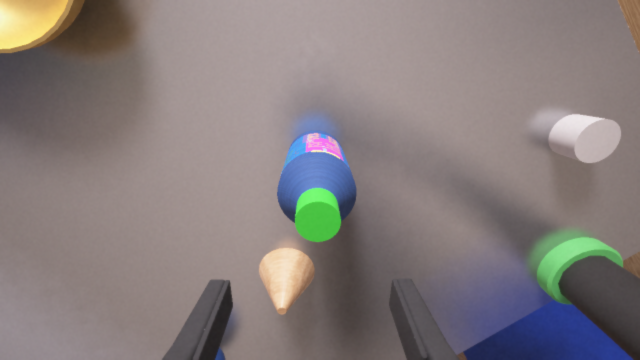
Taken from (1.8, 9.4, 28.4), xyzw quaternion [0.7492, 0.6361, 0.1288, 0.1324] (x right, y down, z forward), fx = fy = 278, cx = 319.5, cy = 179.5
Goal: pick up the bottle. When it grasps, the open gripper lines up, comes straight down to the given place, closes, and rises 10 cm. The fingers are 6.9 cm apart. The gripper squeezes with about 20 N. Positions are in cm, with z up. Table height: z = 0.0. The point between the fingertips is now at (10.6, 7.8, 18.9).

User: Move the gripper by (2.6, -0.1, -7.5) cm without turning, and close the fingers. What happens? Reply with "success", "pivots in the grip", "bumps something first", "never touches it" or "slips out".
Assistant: never touches it

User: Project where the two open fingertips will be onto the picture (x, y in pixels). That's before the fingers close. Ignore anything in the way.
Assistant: (268, 243) and (363, 243)
